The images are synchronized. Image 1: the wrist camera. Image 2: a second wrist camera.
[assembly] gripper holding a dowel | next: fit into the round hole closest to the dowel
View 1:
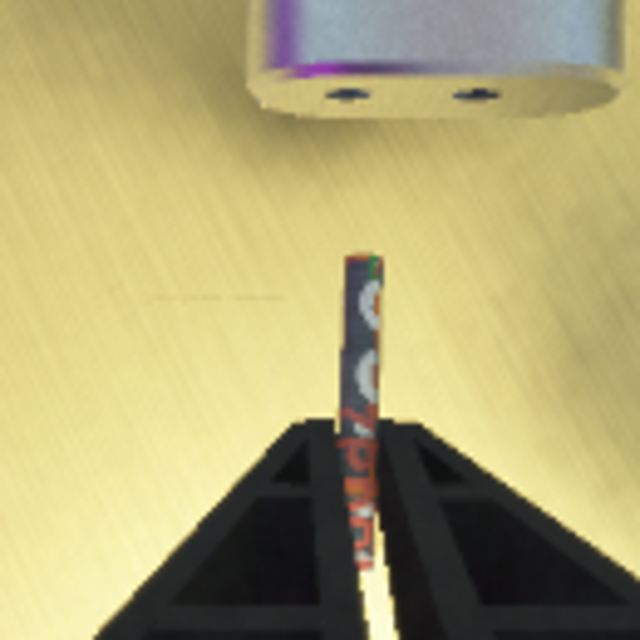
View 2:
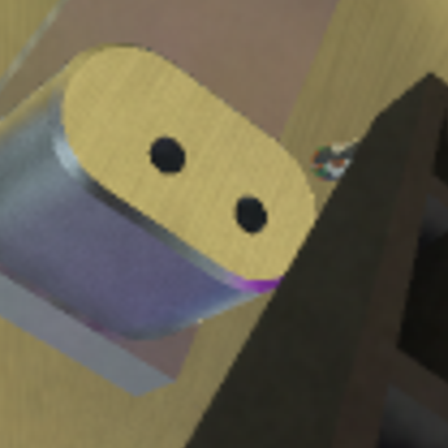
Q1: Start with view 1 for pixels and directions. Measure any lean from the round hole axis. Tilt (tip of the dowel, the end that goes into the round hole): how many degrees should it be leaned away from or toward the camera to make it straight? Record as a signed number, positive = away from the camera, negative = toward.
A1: -14°
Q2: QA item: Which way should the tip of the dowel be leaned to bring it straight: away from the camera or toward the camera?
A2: The tip should be leaned 14° toward the camera.
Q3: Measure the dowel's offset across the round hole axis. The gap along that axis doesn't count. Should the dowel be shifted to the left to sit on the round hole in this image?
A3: Yes
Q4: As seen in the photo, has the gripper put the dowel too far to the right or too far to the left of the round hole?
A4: It has put it too far to the right.
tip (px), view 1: (364, 260)
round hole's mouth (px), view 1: (348, 94)
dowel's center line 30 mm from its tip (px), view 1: (354, 526)
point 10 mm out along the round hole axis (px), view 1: (348, 177)
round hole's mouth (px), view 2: (250, 214)
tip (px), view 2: (325, 163)
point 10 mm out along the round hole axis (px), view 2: (291, 193)
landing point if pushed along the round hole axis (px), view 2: (241, 208)
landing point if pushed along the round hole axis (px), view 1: (362, 94)
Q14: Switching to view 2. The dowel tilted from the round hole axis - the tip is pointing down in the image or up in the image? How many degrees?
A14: Unclear from this view: probably between 26° up and 5° down. I'd look again from closer, or from another side.
